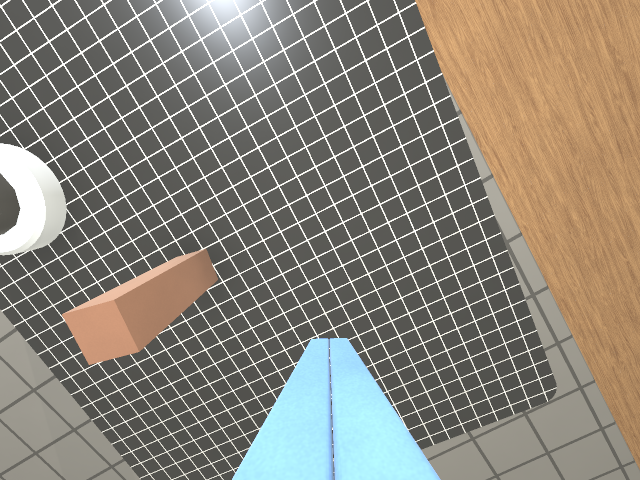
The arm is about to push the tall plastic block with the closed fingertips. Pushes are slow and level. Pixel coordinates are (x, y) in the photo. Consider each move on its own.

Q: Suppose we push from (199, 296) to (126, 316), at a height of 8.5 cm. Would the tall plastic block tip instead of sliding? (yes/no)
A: yes

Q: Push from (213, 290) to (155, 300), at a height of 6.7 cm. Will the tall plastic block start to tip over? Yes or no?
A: Yes
